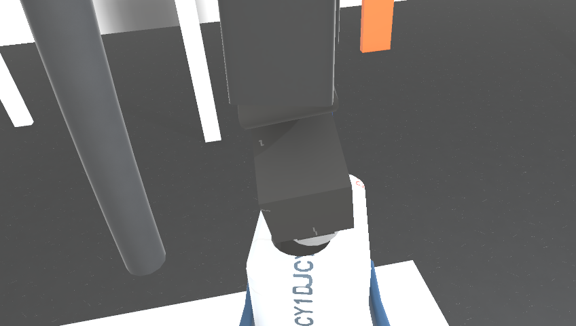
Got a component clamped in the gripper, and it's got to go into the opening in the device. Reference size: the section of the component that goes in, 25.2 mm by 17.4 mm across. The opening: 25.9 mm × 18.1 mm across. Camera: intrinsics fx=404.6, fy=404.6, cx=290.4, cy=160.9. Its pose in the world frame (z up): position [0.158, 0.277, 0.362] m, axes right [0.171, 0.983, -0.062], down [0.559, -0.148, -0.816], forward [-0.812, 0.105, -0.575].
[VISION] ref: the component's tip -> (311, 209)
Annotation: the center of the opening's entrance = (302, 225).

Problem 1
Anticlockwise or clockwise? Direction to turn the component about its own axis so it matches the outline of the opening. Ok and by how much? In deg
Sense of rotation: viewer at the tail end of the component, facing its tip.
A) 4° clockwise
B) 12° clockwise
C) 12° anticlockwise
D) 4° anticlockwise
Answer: B
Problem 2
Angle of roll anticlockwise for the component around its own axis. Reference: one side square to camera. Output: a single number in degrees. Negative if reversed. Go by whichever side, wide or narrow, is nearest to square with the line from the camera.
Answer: -1
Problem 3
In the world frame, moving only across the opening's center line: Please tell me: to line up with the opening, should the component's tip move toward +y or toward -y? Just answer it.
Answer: -y
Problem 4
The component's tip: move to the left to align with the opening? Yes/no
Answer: Yes
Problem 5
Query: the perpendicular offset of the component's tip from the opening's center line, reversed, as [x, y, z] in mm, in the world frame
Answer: [-0.1, -2.9, 0.1]
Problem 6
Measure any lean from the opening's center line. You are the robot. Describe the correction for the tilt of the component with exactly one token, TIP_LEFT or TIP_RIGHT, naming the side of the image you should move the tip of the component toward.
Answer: TIP_LEFT
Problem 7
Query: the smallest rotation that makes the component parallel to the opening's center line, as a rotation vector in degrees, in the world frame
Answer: [-9, -19, 0]
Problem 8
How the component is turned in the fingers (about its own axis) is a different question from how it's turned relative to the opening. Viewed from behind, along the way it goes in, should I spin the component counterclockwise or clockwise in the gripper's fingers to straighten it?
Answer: clockwise
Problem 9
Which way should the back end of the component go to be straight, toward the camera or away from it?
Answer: Away from the camera, by 21°.
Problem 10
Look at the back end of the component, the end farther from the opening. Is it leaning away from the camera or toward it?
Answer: Toward it
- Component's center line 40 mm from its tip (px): (291, 118)
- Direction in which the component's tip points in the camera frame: [0.15, 0.59, 0.79]
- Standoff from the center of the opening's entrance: 6 mm
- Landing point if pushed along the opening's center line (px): (311, 224)
